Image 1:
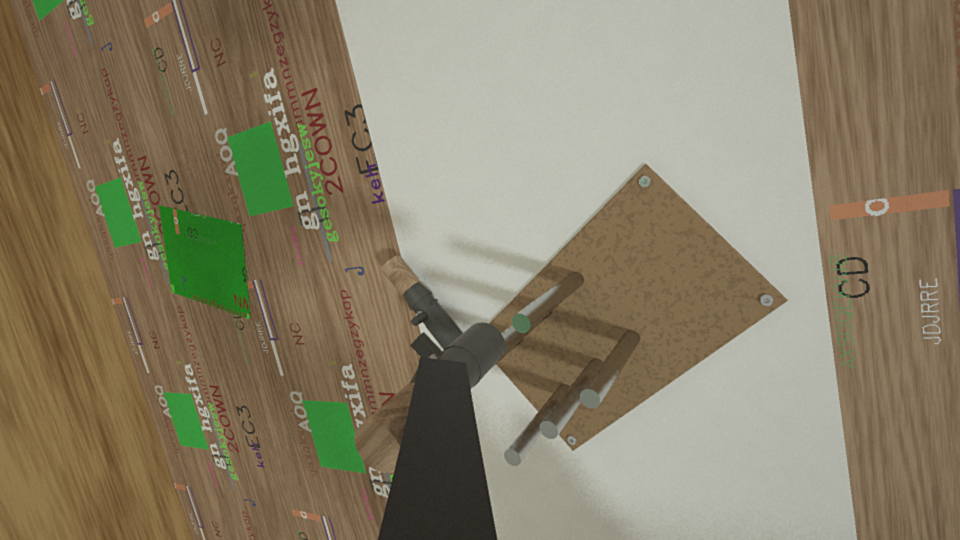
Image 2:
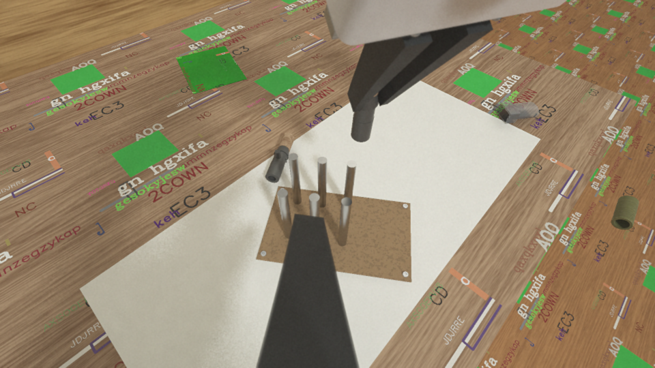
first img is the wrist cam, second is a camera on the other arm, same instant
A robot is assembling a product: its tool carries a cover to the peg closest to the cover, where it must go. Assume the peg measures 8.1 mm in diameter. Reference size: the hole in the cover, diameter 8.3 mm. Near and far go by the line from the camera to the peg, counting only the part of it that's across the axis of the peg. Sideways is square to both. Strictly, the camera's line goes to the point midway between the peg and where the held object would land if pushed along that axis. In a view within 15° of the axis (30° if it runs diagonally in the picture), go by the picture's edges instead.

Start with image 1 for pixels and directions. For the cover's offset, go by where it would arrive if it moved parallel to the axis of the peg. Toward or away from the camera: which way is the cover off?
Toward the camera
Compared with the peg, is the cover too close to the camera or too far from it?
Too close
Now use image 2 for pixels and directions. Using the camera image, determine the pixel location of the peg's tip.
(351, 163)
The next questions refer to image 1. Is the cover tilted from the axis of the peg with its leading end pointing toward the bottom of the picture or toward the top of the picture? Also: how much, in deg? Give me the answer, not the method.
4 degrees up
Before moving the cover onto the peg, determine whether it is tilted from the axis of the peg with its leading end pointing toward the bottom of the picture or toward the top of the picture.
up
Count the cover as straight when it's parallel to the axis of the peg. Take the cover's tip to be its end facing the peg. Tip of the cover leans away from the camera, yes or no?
Yes
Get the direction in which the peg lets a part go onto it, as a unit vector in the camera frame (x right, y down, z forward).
[0.49, -0.25, 0.84]
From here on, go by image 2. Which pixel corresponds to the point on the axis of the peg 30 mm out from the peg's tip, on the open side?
(354, 137)
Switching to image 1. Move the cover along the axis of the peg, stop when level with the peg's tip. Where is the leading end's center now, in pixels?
(523, 313)
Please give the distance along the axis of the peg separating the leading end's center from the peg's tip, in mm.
31
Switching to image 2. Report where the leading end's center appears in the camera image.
(360, 135)
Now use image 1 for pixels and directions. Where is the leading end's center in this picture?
(485, 342)
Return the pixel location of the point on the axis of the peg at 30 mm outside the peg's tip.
(484, 352)
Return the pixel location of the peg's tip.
(521, 323)
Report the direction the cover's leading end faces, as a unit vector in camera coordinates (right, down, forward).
[0.42, -0.29, 0.86]
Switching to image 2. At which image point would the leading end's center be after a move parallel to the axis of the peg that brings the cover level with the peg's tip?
(356, 162)
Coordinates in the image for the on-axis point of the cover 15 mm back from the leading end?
(362, 120)
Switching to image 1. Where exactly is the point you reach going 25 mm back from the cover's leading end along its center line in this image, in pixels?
(451, 375)
